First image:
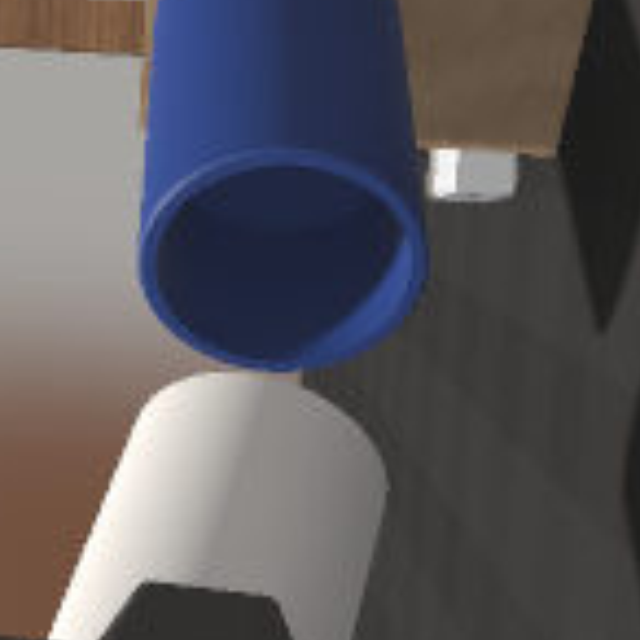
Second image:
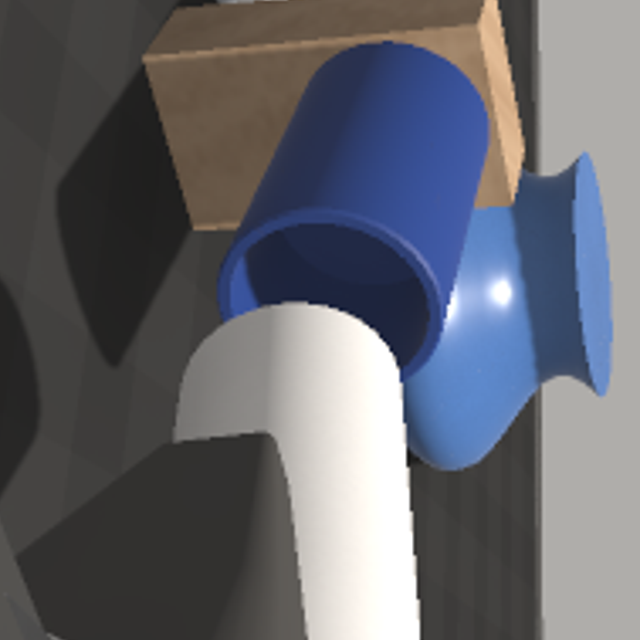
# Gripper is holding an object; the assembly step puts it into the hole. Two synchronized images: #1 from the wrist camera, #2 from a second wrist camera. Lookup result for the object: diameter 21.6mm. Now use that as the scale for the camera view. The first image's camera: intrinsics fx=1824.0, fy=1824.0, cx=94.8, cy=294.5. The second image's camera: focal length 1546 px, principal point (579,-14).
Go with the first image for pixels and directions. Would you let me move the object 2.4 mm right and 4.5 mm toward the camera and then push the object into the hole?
Not yet. Swing the object's rear end 14° right, pivoting on its tip. Then make that move, and guide it straight in.

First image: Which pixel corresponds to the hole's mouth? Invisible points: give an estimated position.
(282,267)

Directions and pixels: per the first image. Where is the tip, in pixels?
(257,469)

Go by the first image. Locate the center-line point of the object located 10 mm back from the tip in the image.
(228,558)

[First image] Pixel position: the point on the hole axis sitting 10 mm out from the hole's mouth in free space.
(284,341)

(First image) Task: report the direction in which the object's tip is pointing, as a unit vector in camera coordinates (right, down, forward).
[0.29, -0.64, 0.71]

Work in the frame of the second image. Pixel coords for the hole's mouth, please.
(329,307)

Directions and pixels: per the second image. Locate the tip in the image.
(291,396)

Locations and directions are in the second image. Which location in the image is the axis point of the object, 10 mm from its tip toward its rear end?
(289,461)

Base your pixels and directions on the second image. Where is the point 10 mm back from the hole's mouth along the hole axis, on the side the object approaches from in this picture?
(308,365)

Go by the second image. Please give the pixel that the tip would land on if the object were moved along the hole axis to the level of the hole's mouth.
(337,271)

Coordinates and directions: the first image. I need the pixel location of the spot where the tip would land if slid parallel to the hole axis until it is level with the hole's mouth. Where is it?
(256,306)
